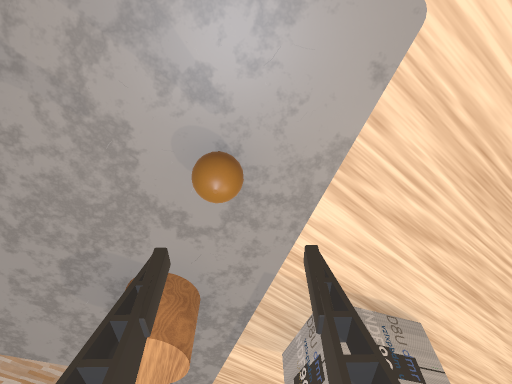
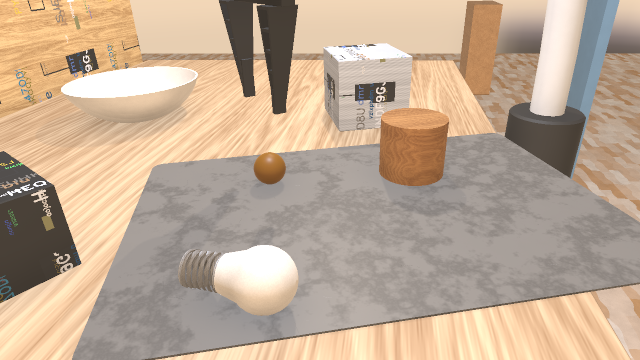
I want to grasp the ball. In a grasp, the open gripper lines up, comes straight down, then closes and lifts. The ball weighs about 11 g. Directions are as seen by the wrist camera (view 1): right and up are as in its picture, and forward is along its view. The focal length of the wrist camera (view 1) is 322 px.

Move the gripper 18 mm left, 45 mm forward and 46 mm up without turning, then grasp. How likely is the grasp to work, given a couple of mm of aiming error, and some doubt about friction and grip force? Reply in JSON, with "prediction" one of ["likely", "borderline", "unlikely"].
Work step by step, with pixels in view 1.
Open fingertips: (159, 166) and (263, 164)
Their height above the table: 15 mm
Way in: clear.
The fingers overlap it by 16 mm from their tips.
Width at the pads: 31 mm
Once gripped, the pads press on it about 10° from head-on.
Weight: about 11 g
Center of mass: (217, 177), 8 mm horizontally from the middle of where it's gripped
The pads can hold that.
Answer: {"prediction": "likely"}

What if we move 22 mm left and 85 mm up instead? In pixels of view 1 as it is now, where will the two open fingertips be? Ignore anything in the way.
(124, 77) and (258, 74)

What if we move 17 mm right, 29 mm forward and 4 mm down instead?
(213, 252) and (326, 250)

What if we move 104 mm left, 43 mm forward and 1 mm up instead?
(16, 239) and (121, 237)

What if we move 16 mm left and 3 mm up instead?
(135, 250) and (270, 248)
